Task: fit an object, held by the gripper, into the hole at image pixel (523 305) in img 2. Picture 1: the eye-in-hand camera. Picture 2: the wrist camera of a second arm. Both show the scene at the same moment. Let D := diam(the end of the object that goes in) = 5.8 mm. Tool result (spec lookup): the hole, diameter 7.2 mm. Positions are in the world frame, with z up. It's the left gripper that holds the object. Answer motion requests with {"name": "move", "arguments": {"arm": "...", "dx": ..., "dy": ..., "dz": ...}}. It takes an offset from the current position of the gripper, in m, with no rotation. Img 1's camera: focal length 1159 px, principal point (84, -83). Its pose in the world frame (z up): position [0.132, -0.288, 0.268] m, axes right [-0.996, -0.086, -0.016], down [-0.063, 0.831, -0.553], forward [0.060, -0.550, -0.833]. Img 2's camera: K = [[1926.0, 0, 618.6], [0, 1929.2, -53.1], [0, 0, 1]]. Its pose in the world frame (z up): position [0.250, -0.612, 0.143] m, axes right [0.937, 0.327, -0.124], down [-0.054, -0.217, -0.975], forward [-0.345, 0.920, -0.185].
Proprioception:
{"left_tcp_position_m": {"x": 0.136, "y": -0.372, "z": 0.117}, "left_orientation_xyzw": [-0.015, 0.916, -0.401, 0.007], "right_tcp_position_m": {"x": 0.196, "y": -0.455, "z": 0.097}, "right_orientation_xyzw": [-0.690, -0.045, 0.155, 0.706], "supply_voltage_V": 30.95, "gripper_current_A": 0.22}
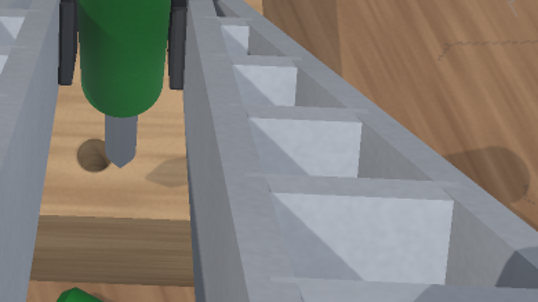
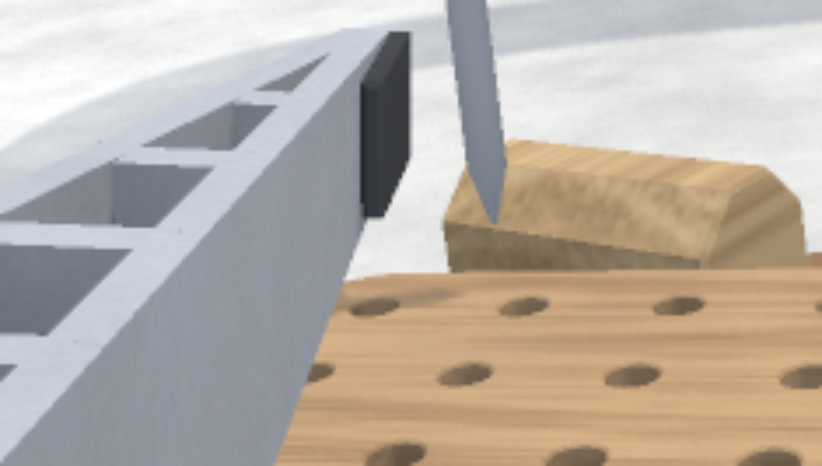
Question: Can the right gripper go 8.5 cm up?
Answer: {"name": "move", "arguments": {"arm": "right", "dx": 0.000, "dy": 0.000, "dz": 0.085}}
